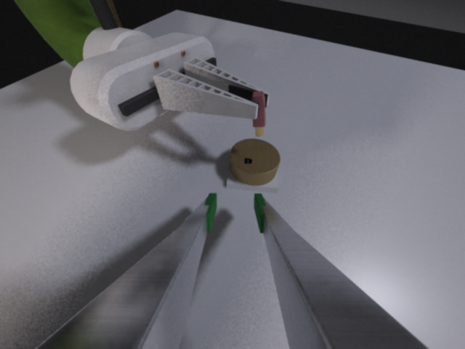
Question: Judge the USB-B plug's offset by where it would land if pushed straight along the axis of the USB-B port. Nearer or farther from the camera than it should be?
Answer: farther
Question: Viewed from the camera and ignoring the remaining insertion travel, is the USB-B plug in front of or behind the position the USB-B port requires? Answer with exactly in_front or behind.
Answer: behind
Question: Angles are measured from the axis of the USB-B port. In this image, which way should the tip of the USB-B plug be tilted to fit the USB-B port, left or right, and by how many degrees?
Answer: Left, 10.5 degrees
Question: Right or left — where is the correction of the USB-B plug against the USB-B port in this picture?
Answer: Left
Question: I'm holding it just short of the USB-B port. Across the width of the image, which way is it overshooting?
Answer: To the right.
